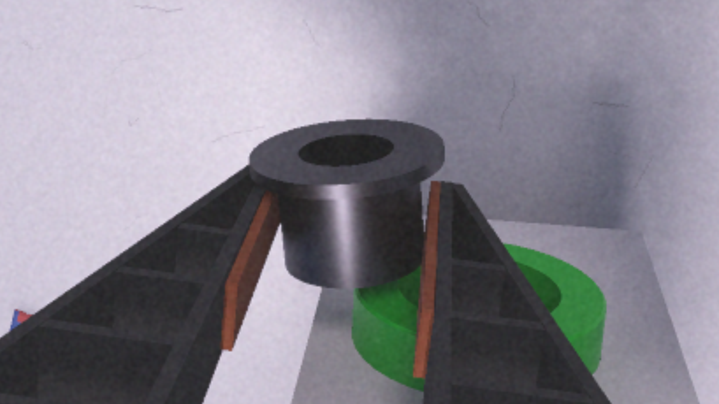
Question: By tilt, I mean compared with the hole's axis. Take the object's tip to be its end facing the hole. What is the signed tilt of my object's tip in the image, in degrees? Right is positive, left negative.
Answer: 7°
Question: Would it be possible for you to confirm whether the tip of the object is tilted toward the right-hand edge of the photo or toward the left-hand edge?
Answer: It is tilted toward the right-hand edge.
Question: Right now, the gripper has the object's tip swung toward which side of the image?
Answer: Right
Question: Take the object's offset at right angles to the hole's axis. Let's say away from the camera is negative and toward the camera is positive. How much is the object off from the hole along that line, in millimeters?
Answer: -1.3 mm
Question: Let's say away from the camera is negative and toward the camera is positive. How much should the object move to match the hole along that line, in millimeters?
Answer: +1.3 mm
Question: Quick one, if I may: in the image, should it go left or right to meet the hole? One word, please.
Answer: right
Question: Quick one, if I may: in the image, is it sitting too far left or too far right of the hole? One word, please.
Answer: left
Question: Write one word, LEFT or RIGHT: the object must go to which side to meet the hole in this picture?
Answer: RIGHT
